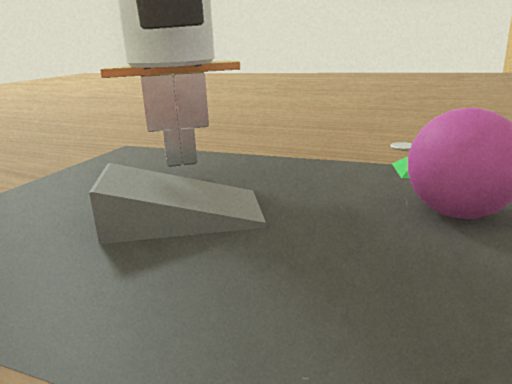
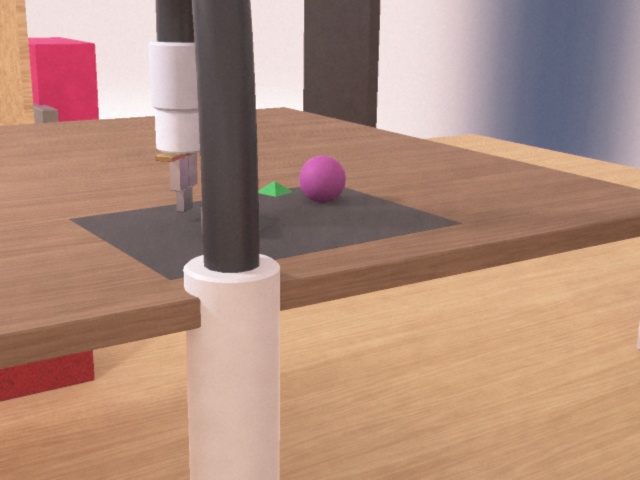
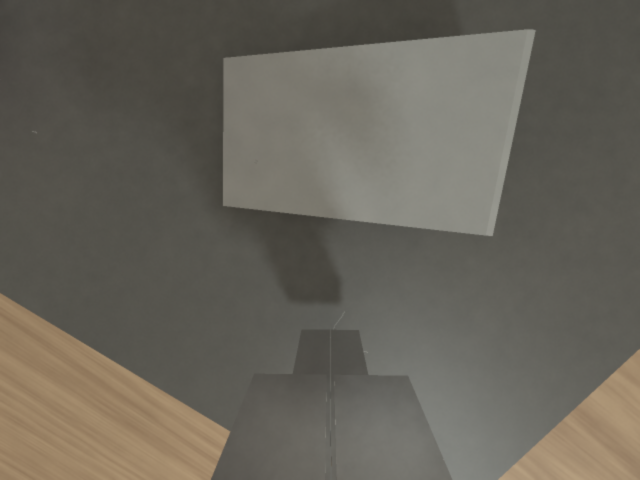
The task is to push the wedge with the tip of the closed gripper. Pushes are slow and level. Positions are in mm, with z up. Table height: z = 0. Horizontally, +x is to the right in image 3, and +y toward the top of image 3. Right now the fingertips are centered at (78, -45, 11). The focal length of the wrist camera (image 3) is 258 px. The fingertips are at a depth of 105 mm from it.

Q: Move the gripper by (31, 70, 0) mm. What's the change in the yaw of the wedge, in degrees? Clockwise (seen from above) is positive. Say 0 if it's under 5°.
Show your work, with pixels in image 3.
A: The push goes from (330, 338) to (420, 160).
In image 3, it goes mostly up.
The center of mass is at (378, 143).
The push's line passes right of the center of mass.
Pushing up, right of the center of mass, turns it counterclockwise.
Answer: -14
